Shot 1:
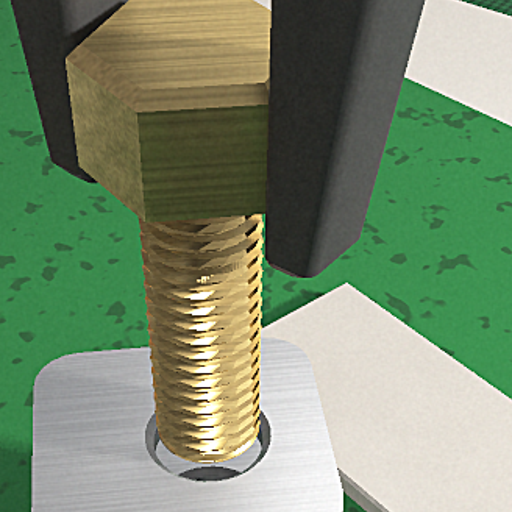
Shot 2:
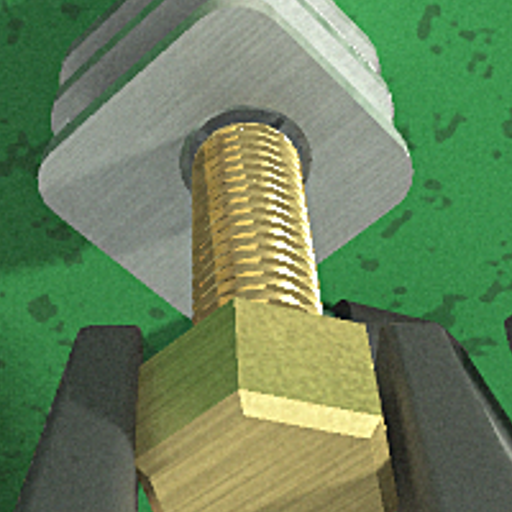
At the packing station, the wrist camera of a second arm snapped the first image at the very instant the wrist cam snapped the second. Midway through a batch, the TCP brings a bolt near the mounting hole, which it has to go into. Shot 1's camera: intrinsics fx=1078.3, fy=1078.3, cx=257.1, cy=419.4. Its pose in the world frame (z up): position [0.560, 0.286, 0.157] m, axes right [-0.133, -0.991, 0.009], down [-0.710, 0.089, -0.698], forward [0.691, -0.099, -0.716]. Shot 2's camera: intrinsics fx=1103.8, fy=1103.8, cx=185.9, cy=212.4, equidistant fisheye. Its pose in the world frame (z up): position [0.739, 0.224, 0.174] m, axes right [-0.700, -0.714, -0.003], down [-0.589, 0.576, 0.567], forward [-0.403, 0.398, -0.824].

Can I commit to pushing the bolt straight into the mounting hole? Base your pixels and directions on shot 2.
Yes. It's lined up and straight, so push it straight in.
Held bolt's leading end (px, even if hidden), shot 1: (208, 427)
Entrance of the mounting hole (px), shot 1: (208, 434)
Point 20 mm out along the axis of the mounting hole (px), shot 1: (204, 335)
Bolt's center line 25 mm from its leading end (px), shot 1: (203, 299)
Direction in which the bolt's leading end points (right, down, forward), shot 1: [-0.01, 0.70, 0.72]
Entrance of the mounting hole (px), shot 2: (245, 162)
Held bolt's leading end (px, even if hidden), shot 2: (246, 167)
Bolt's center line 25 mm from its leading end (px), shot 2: (254, 272)
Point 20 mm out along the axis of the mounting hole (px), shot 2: (252, 243)
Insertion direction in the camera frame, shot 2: [0.00, -0.57, 0.82]
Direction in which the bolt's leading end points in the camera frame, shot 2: [0.00, -0.57, 0.82]
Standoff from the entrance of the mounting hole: 1.3 mm
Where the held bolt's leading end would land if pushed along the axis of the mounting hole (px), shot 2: (245, 162)
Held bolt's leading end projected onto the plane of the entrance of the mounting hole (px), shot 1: (208, 433)
